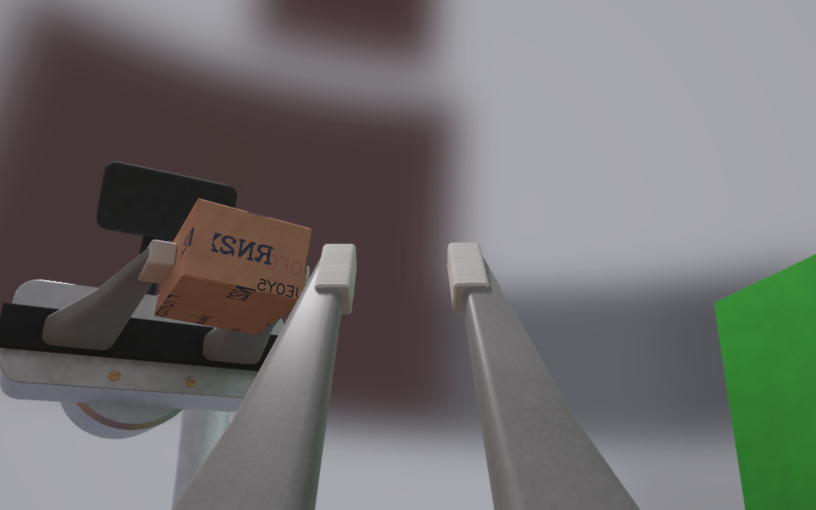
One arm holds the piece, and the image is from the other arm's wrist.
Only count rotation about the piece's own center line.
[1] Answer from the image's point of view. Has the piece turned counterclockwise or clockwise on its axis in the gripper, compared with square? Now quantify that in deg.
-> 4 deg clockwise
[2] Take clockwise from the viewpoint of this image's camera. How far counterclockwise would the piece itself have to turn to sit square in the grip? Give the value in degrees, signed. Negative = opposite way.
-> +4
